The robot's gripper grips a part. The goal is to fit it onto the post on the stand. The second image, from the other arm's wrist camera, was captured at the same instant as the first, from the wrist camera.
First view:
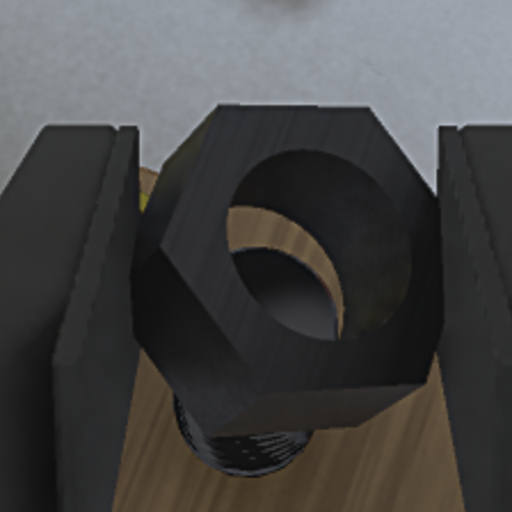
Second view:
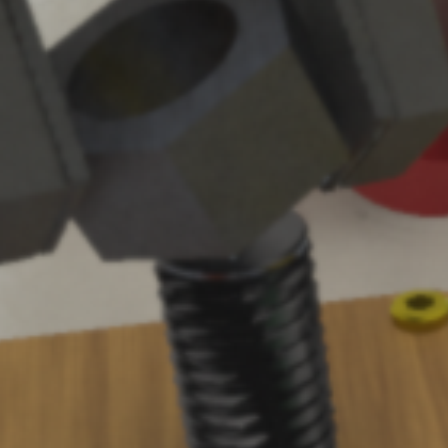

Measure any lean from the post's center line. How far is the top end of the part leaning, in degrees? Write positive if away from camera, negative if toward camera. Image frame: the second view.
-7.7°

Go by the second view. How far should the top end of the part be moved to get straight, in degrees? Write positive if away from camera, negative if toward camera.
+7.7°

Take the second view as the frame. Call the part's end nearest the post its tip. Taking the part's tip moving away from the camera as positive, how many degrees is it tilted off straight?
7.7°

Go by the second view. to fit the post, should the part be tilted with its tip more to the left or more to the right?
left
